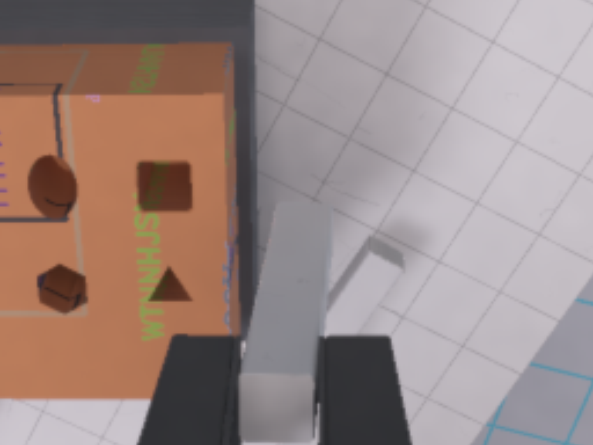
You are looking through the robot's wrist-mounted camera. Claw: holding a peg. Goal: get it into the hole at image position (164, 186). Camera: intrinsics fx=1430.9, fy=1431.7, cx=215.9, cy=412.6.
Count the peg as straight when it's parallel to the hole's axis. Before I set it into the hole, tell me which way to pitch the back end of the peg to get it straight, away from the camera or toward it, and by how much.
Away from the camera by 6°

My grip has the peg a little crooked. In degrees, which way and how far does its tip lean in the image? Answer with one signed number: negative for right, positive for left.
-3°

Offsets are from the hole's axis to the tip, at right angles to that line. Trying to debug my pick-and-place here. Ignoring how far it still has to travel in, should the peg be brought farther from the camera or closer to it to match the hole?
Farther

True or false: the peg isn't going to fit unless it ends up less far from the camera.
False

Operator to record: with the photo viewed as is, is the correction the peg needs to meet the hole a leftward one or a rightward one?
Leftward

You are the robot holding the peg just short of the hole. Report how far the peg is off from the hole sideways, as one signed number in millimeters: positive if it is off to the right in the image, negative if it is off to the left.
+28.1 mm

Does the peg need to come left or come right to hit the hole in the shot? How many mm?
Left, 28.1 mm
